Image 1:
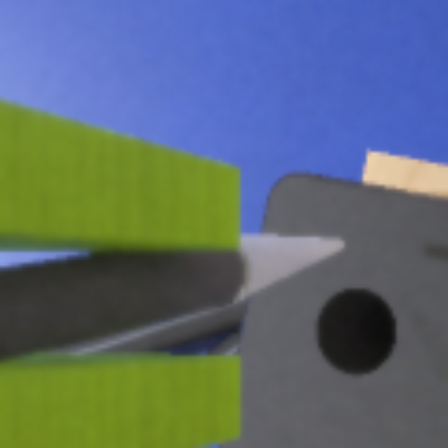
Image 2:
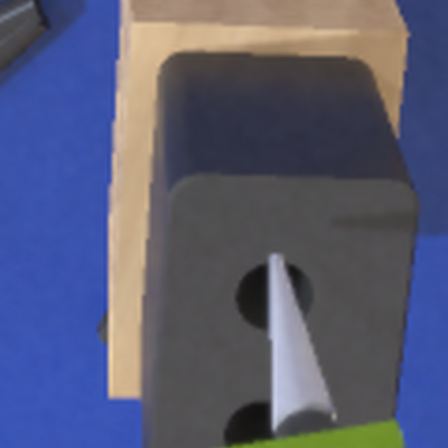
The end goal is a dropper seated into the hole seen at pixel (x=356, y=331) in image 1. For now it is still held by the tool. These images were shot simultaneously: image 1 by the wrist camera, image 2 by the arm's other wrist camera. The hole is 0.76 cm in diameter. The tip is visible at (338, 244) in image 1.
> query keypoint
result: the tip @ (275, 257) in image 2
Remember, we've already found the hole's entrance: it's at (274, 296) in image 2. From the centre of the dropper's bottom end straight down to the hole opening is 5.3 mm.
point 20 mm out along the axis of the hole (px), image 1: (256, 335)
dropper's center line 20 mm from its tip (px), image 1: (232, 266)
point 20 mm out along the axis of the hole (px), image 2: (296, 422)
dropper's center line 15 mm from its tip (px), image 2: (294, 366)
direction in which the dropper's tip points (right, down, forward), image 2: [-0.09, -0.39, 0.92]
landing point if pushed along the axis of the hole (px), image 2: (270, 229)
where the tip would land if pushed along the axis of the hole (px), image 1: (361, 246)

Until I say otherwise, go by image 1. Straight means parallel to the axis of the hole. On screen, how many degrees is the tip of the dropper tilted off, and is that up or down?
6.3°, up

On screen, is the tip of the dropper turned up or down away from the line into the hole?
up
